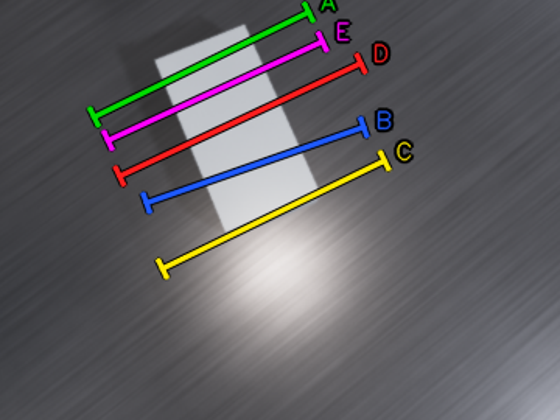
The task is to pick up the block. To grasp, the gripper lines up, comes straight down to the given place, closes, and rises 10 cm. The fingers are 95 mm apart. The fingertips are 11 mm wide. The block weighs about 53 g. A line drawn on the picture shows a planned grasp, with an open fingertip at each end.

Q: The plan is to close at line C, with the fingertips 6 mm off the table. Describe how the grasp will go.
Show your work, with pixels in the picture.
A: Open fingertips: (162, 268) and (384, 160)
Way in: clear.
The fingers overlap it by 17 mm from their tips.
Width at the pads: 36 mm
Once gripped, the pads press on it head-on.
Weight: about 53 g
Center of mass: (237, 132), 34 mm horizontally from the middle of where it's gripped
The pads can hold that.
Answer: It's held firmly, and lifts cleanly.
